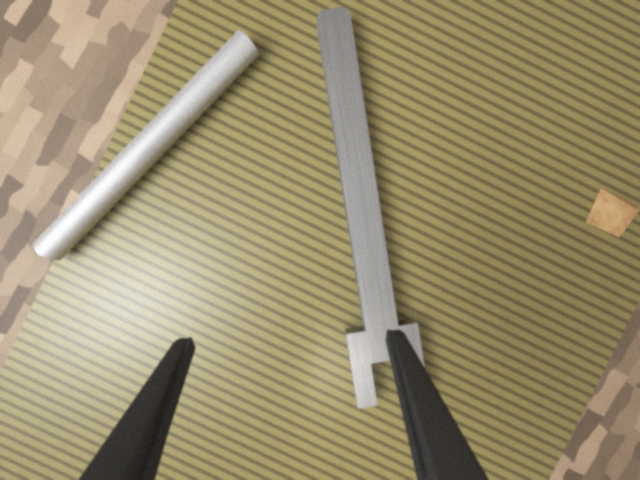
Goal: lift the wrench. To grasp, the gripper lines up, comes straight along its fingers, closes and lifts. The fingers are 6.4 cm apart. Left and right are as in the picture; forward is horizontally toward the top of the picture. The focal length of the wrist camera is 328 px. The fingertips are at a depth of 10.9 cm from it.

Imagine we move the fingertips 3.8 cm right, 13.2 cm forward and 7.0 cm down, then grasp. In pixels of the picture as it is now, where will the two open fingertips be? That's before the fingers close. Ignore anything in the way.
[311, 56] and [428, 52]

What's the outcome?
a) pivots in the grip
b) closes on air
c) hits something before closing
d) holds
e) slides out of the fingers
b
